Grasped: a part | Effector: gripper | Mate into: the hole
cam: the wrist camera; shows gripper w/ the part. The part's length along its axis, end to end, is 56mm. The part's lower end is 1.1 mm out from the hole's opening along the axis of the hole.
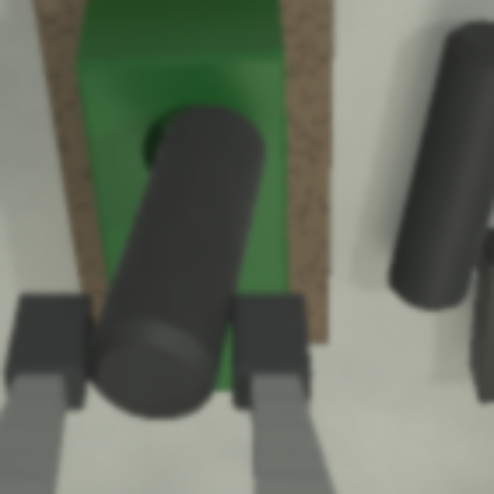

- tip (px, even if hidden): (216, 145)
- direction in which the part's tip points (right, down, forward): [0.15, -0.65, 0.74]
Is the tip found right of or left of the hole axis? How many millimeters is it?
3 mm right
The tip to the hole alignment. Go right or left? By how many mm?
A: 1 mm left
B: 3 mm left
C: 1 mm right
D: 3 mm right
B
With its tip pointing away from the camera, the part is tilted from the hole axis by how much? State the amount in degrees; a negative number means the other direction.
0
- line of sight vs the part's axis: 32°
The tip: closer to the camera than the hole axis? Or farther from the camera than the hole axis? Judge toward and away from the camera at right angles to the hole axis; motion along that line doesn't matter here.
closer
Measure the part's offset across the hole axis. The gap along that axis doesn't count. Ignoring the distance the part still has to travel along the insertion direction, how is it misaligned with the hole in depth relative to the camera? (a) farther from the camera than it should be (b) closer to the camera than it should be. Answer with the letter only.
b
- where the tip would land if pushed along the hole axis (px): (216, 141)
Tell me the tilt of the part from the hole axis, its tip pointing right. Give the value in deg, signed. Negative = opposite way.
9
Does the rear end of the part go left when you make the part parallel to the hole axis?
no
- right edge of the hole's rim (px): (248, 152)
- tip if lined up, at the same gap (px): (195, 155)
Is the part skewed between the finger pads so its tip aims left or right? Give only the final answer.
right
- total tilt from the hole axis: 9°
